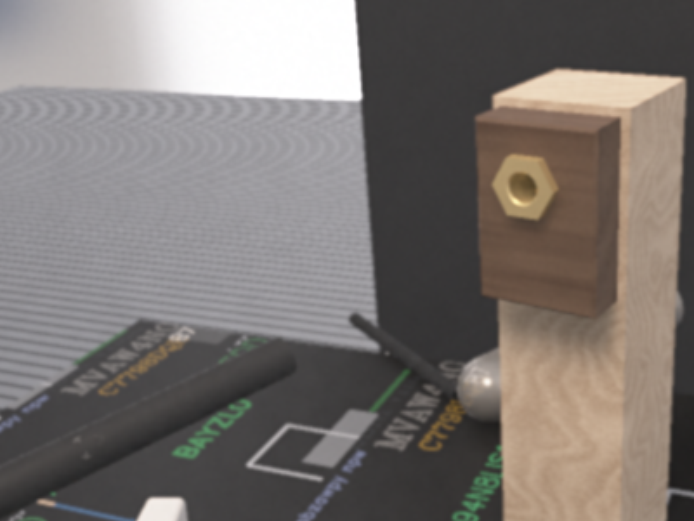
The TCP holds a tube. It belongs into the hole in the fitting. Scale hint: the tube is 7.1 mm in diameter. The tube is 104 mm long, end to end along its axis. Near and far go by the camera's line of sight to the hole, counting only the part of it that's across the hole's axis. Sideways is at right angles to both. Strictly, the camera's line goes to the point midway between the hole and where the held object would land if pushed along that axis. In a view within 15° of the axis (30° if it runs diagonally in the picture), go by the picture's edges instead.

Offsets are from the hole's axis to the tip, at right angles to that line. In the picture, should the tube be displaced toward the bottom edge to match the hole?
No

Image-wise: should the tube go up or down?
Up

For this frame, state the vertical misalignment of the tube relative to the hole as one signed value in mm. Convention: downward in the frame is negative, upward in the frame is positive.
-4.9 mm

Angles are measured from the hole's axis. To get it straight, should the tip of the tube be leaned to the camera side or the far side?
Lean it 14° to the far side.

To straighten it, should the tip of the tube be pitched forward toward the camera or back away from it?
The tip should be pitched back away from the camera.

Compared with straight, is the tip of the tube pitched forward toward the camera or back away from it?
The tip is pitched forward toward the camera.
